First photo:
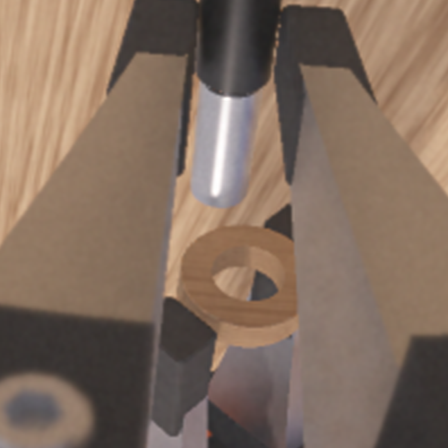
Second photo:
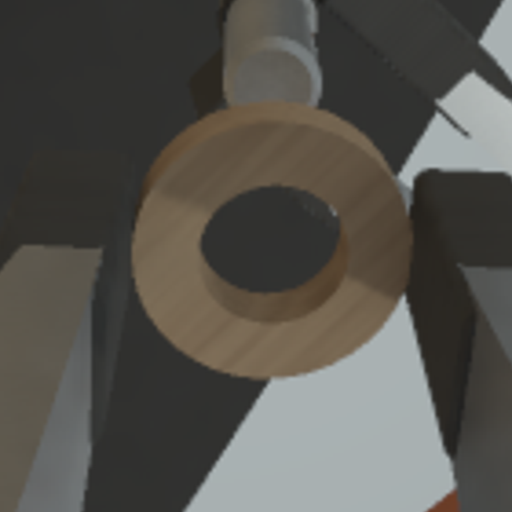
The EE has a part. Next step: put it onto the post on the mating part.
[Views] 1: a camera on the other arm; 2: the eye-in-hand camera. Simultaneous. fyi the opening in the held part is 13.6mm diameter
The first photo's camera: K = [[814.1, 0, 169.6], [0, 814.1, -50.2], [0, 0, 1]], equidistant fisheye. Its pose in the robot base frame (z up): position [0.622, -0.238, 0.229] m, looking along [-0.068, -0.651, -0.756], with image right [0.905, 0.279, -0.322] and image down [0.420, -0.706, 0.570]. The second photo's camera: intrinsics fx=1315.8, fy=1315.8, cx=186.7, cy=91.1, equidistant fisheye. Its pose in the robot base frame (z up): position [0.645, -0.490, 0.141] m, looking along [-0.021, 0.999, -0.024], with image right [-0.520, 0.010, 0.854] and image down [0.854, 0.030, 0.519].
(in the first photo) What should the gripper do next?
Tilt the part's back end 2° farther from the camera, pivoting on its leading end. Shift the part 7.6 mm left and 5.3 mm farther from the camera. Then push it straight on.
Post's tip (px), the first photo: (218, 190)
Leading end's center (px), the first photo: (248, 272)
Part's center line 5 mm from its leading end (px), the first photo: (244, 289)
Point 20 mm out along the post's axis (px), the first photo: (209, 261)
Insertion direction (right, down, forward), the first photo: [0.05, -0.87, -0.49]
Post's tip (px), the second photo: (272, 87)
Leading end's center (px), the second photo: (268, 228)
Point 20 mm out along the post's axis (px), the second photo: (278, 153)
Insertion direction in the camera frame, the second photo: [0.04, -0.29, 0.95]
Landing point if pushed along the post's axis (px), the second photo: (265, 171)
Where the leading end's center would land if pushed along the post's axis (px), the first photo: (258, 218)

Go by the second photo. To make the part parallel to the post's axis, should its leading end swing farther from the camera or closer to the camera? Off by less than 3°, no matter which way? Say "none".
none
